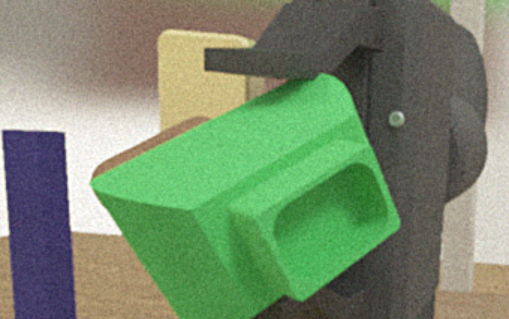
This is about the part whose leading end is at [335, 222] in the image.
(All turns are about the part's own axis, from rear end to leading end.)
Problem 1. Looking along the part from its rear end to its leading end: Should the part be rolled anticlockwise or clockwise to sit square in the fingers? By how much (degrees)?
28 degrees anticlockwise
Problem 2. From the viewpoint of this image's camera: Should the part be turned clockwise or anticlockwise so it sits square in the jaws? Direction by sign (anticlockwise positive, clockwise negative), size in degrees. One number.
-28
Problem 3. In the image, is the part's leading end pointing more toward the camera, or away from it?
toward
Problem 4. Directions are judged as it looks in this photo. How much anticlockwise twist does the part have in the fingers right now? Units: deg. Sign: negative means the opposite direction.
28
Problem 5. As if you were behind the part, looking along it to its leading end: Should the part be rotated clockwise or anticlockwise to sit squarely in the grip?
anticlockwise
